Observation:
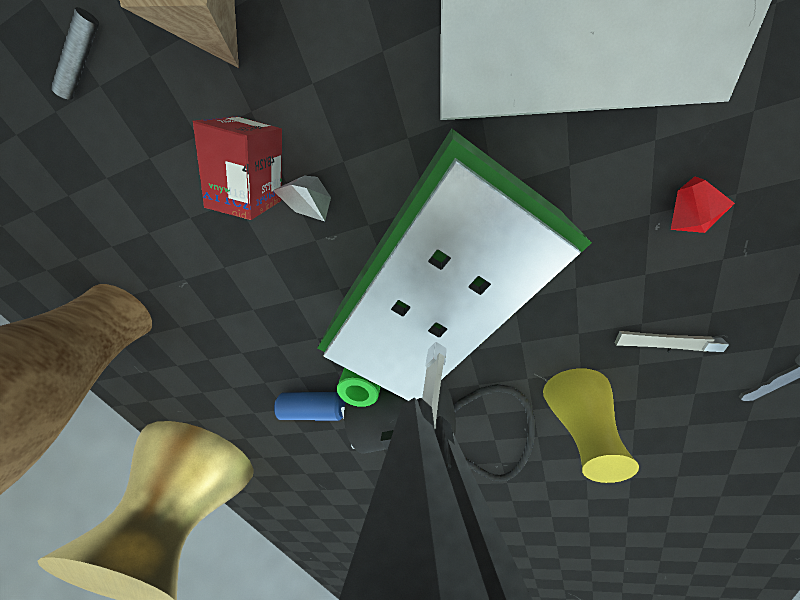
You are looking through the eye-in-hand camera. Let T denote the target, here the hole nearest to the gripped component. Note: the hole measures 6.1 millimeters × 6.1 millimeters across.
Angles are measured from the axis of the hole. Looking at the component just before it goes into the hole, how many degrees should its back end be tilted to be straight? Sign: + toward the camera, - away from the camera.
+2°

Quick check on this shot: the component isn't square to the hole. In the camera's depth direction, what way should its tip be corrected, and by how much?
Away from the camera, 2°

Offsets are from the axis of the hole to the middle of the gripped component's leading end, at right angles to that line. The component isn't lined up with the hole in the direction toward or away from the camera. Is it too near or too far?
Too far

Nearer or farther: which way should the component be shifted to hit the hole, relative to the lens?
Nearer

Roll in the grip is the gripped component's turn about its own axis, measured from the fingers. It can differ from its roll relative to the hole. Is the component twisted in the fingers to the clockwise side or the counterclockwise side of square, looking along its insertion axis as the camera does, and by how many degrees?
the counterclockwise side, 17 degrees

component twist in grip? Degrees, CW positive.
-17°

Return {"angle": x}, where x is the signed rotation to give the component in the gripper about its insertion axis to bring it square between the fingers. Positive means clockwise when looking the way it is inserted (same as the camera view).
{"angle": 17}

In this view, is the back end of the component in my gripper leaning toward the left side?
Yes
